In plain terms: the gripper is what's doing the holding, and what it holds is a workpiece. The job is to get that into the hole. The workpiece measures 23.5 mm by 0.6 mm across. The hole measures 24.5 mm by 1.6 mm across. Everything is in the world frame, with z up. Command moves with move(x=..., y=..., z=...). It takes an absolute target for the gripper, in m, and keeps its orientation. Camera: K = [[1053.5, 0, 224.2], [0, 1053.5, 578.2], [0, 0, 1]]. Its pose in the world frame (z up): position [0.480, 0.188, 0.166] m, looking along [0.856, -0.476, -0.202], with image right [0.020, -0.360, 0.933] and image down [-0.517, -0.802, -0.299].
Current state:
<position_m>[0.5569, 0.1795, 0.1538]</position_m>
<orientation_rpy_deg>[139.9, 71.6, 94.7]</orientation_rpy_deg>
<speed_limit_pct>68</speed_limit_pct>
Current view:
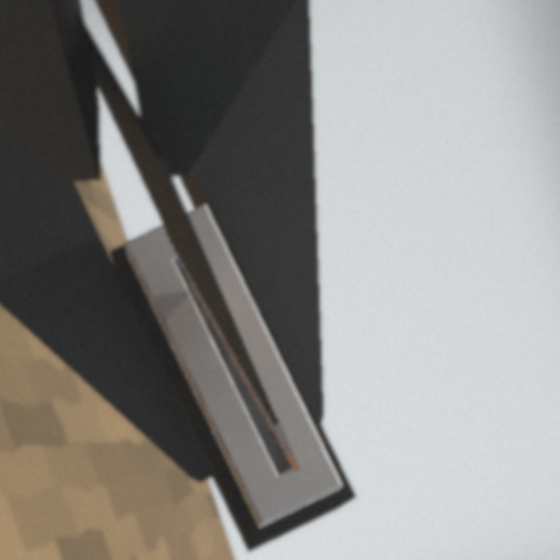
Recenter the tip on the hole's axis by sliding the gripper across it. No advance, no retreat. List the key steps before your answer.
Now at [0.5569, 0.1795, 0.1538]
Move by [0.0011, 0.0021, -0.0003]
x: 0.5569 + 0.0011 = 0.5580
y: 0.1795 + 0.0021 = 0.1816
z: 0.1538 - 0.0003 = 0.1535
=> move(x=0.5580, y=0.1816, z=0.1535)
